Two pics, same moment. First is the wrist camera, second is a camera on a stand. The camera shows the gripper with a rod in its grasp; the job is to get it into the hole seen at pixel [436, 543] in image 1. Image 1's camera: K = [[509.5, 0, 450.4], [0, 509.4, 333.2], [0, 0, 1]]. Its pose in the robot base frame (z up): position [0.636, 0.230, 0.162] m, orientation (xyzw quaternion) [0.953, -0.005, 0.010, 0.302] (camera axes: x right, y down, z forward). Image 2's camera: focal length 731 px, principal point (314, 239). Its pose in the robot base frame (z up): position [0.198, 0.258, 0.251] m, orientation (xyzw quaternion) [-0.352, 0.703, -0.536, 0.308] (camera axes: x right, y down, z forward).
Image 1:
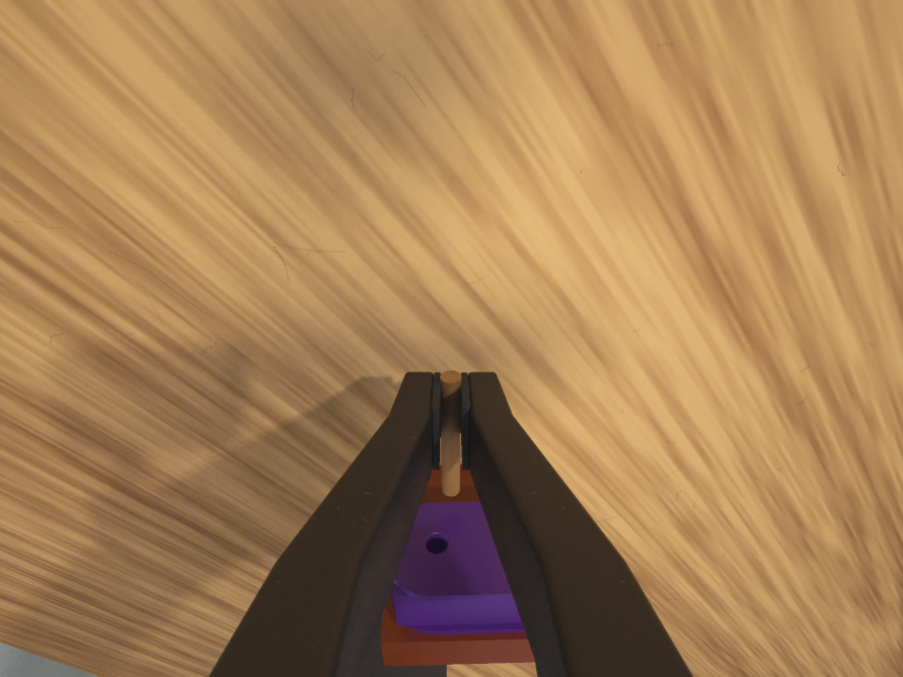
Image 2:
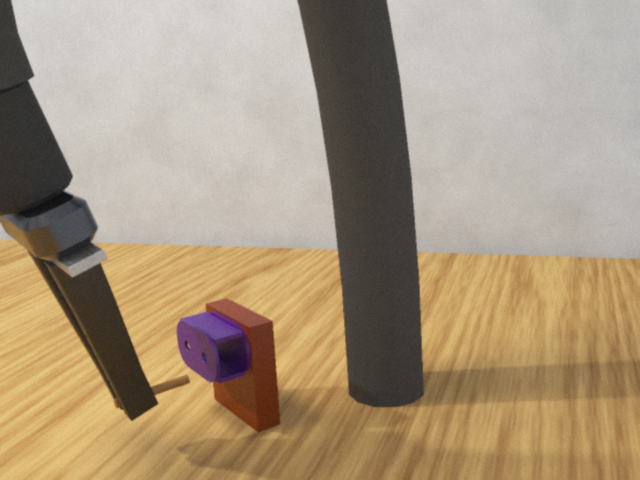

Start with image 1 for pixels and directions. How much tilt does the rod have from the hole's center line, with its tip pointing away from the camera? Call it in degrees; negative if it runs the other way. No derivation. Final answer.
-2.1
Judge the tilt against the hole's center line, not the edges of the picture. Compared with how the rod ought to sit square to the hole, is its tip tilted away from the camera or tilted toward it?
Toward it
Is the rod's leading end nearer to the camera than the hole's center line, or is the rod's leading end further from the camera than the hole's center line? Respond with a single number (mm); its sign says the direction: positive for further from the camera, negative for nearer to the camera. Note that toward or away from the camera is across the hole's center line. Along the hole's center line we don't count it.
14.0
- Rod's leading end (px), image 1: (450, 489)
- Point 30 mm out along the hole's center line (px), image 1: (434, 488)
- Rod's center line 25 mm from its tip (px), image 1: (450, 439)
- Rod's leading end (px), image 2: (187, 378)
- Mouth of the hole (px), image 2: (204, 357)
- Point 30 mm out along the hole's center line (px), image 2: (163, 369)
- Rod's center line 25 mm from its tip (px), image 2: (153, 390)
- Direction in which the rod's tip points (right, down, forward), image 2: [0.82, -0.21, 0.52]
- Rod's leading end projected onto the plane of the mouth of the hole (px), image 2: (202, 374)
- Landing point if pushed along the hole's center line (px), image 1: (450, 508)
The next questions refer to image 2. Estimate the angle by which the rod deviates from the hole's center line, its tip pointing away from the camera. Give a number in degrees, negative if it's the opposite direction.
-1.1
